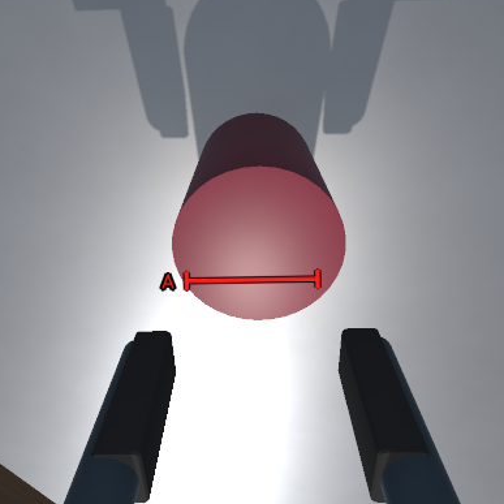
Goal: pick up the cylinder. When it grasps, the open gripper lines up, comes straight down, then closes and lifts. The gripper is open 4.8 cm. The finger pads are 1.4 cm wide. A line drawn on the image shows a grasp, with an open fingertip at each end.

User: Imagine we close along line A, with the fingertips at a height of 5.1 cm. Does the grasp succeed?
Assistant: No.
